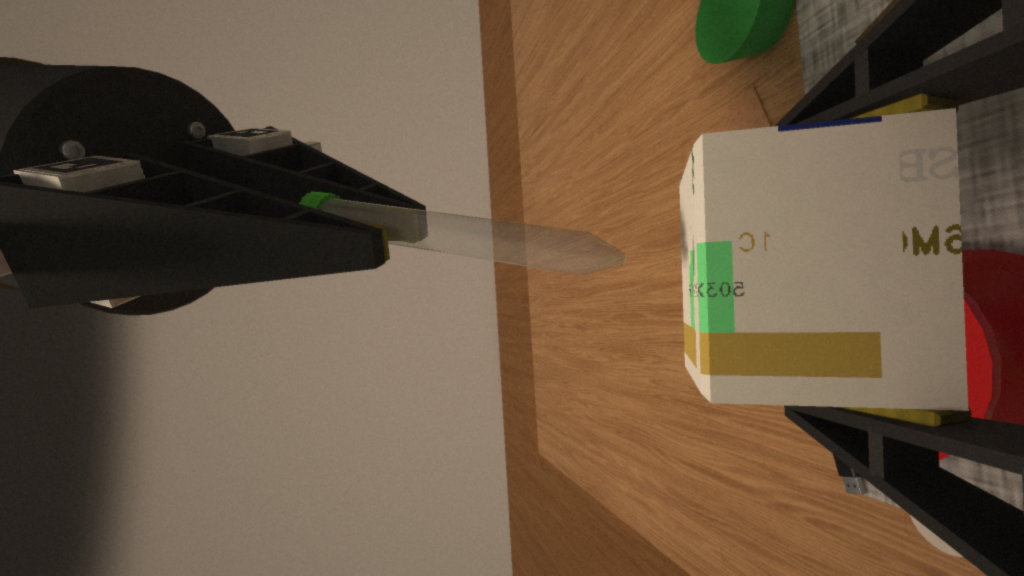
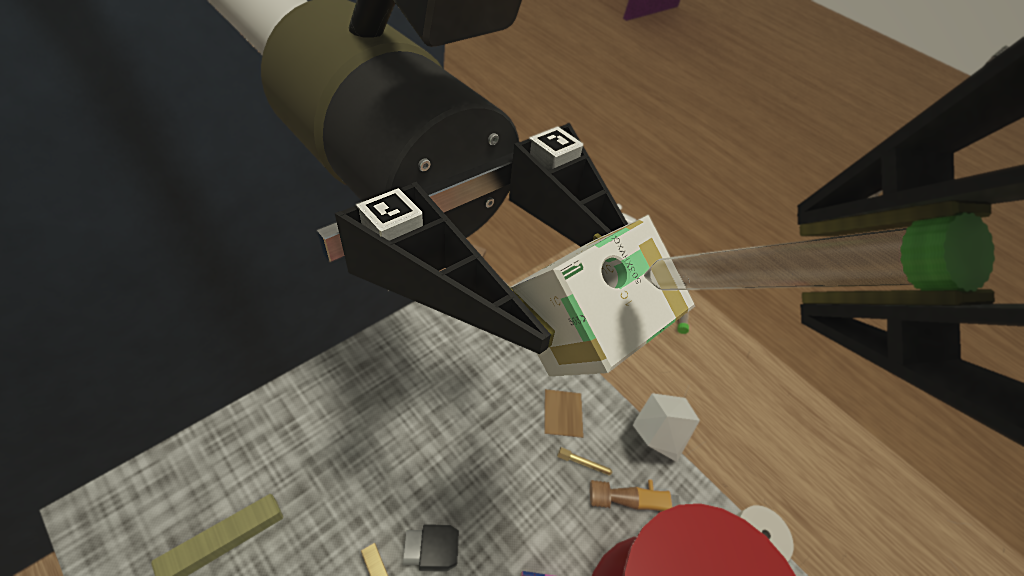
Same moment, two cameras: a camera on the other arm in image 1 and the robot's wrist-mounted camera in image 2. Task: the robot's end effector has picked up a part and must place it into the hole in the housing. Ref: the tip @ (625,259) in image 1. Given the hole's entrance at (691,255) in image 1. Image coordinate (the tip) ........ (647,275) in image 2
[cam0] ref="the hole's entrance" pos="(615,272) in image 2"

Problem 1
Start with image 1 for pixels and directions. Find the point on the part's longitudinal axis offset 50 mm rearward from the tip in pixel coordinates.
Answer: (409,227)

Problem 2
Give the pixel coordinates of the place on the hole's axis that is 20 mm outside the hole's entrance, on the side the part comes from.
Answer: (582,260)

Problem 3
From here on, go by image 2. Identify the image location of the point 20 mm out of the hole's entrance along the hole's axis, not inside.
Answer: (660,256)

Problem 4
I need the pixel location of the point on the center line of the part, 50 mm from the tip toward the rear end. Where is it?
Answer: (796,264)

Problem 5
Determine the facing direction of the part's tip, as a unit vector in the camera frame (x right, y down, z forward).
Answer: [-0.32, 0.02, 0.95]

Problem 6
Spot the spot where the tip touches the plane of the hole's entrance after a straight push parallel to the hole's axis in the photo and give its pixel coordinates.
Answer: (621,283)

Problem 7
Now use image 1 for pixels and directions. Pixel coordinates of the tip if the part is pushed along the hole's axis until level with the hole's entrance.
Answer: (689,256)

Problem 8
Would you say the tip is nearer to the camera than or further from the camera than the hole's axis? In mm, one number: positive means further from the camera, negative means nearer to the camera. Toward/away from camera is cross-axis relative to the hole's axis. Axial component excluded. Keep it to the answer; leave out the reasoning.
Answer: 4

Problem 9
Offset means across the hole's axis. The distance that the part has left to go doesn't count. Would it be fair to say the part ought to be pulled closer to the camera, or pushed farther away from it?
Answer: pulled

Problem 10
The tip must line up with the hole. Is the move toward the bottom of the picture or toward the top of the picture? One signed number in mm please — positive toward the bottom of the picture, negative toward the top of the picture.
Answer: 0

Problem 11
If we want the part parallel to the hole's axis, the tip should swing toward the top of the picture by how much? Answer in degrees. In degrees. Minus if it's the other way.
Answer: 11

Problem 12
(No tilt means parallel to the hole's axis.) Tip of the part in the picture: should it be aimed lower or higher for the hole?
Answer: higher

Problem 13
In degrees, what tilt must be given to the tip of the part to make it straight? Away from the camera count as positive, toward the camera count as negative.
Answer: +6°

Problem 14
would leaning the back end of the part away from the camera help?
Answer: no

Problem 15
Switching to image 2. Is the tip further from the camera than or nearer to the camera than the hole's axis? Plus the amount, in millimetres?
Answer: Further, 1 mm

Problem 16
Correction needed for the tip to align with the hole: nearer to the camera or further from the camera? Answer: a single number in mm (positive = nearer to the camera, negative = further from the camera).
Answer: 1
